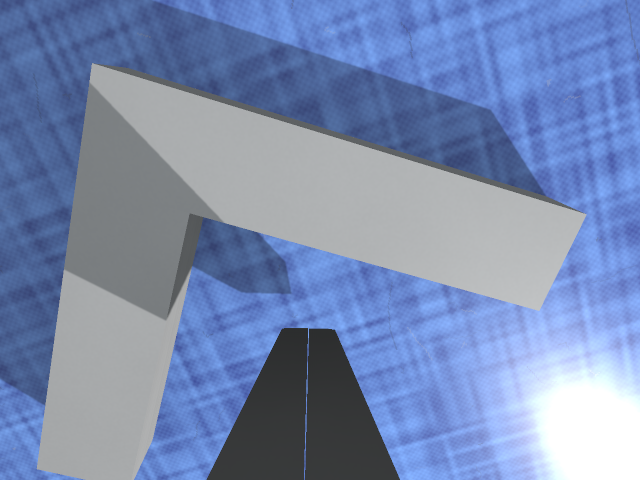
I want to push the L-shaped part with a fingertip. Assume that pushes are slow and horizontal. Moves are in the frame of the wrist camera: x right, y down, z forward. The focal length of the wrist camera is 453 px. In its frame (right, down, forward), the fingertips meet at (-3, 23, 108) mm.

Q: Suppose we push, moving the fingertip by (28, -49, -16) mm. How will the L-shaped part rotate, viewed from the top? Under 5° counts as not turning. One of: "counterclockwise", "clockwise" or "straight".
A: counterclockwise
